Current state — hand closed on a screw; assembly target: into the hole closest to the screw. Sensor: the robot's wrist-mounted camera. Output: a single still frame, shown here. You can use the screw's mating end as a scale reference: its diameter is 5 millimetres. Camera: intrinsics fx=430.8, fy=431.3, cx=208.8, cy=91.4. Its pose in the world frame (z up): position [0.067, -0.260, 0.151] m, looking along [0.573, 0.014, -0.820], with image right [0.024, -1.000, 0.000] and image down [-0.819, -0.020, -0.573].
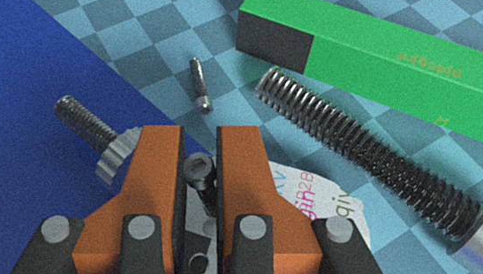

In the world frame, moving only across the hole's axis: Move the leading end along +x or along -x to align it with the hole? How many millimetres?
0.3 mm +x

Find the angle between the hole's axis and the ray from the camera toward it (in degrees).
18

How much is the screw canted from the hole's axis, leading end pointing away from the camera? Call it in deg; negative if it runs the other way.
-3

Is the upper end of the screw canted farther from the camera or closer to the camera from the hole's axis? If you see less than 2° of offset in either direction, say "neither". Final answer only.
Farther

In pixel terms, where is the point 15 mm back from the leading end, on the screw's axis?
(205, 186)

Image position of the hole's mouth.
(211, 226)

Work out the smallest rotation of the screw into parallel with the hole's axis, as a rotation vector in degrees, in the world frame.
[9, -2, 0]

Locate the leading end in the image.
(213, 209)

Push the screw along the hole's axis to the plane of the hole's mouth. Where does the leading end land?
(213, 228)

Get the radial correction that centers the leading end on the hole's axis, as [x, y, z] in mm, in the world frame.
[0.3, 0.6, 0.0]

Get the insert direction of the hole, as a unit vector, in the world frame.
[0.00, 0.00, -1.00]

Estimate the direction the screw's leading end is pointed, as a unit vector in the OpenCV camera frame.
[0.15, 0.60, 0.78]

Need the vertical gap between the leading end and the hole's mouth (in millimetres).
16.0

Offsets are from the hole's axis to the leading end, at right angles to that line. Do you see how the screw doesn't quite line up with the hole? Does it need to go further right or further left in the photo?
It needs to go further left.

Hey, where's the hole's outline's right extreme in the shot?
(221, 227)

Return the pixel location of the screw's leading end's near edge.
(213, 218)
